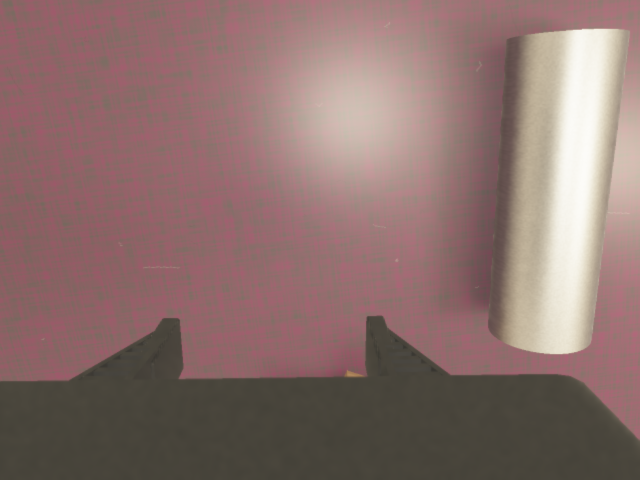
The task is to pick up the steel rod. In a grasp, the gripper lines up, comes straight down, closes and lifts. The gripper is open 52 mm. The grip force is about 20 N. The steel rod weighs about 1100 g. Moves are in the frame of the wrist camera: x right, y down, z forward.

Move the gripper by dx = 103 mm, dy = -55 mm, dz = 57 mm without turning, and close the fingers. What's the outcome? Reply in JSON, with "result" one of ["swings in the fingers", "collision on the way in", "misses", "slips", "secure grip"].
{"result": "secure grip"}
